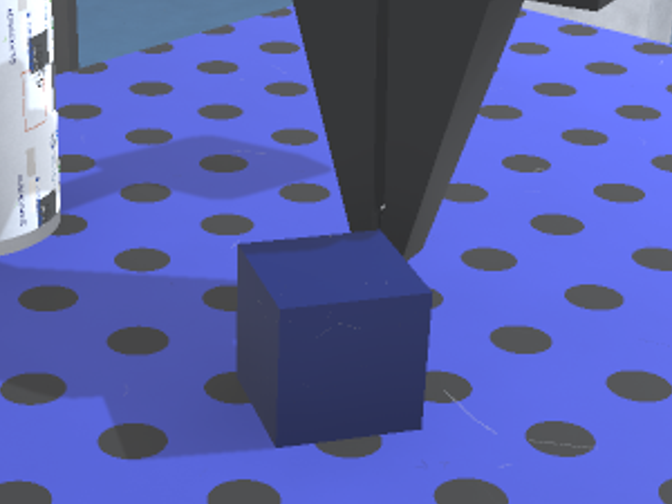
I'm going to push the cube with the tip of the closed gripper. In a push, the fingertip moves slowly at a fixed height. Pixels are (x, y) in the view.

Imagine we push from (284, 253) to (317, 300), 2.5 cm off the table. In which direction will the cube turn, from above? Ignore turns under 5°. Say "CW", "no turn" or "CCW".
no turn
